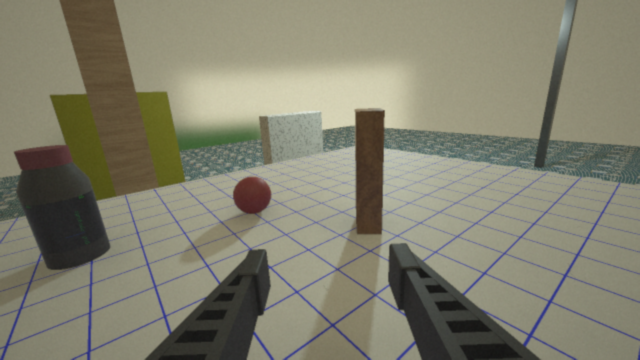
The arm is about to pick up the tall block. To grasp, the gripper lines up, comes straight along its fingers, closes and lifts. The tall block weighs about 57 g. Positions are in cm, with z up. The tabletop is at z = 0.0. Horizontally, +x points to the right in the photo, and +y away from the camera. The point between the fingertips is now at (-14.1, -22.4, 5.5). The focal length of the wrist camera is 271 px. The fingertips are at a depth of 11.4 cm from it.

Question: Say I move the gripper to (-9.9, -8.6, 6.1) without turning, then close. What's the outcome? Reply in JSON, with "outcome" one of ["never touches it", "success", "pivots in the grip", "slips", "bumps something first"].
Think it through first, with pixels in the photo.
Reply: Open fingertips: (342, 166) and (398, 163)
Their height above the table: 6.1 cm
Way in: clear.
The fingers overlap it by 1.6 cm from their tips.
Width at the pads: 2.2 cm
Once gripped, the pads press on it head-on.
Weight: about 57 g
Center of mass: (368, 170)
The pads can hold that.
Answer: {"outcome": "success"}

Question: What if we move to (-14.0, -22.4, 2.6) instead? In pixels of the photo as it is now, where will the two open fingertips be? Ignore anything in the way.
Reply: (278, 322) and (389, 318)

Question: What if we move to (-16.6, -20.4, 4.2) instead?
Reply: (229, 268) and (327, 264)

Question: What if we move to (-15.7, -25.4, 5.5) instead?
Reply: (200, 329) and (360, 323)
